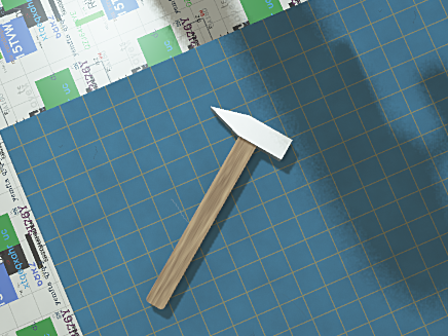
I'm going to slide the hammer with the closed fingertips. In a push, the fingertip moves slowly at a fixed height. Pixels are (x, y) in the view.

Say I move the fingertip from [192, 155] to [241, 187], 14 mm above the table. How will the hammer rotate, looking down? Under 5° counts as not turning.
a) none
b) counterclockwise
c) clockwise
b
